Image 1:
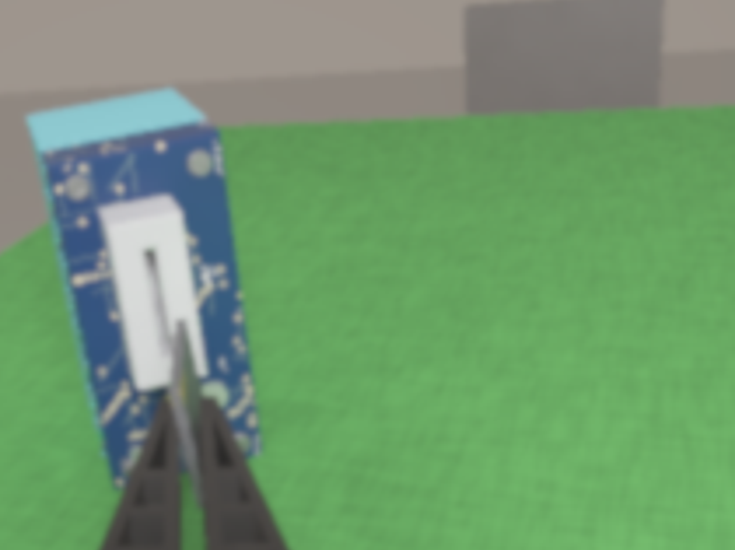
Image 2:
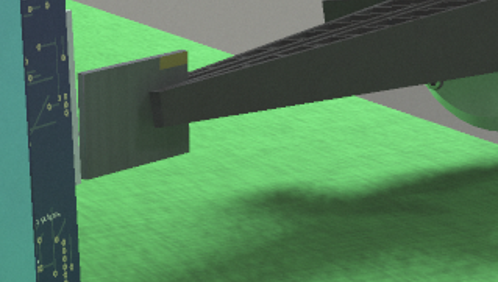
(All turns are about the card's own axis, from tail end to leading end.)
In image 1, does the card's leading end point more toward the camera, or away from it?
away
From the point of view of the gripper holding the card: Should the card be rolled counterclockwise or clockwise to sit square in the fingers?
clockwise
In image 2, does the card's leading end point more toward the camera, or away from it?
toward
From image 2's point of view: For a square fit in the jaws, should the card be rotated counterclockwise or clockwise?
counterclockwise
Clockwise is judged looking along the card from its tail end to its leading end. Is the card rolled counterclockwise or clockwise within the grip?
counterclockwise
